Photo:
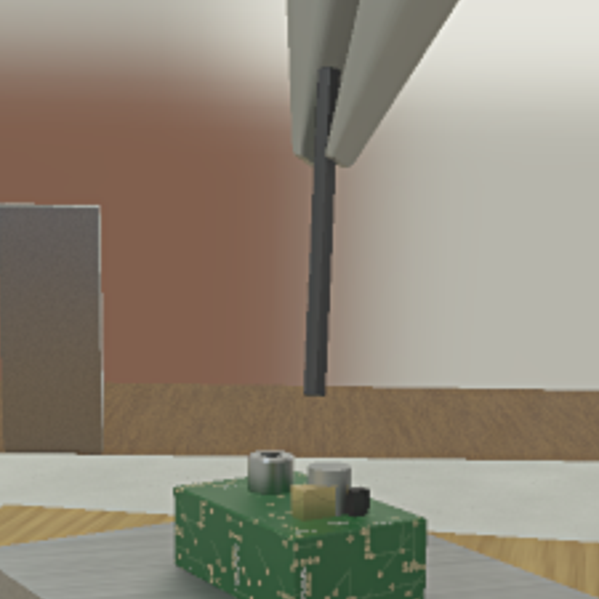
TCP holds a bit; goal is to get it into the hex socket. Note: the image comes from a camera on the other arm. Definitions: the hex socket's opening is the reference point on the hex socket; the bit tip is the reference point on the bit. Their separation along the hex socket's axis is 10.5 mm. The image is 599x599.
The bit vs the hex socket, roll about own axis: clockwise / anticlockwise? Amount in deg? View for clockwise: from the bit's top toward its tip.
Can't tell exactly from this view: probably between 21.0° clockwise and 29.0° anticlockwise. I'd look again from closer, or from another side.
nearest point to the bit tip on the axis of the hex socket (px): (271, 395)

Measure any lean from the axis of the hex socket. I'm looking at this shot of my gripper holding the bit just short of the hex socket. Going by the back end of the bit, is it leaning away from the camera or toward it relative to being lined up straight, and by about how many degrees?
Away from the camera, 14.3°

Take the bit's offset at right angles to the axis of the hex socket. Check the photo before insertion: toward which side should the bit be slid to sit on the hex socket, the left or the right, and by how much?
The left, 7.3 mm
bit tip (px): (314, 396)

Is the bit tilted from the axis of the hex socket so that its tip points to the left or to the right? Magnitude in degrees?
1.9° left

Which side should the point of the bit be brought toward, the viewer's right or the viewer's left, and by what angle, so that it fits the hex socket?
The viewer's right, 1.9°
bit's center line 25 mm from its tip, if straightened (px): (316, 248)
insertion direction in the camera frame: [-0.02, 0.98, 0.22]
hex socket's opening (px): (270, 454)
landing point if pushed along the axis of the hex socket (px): (313, 456)
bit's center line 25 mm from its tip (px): (320, 250)
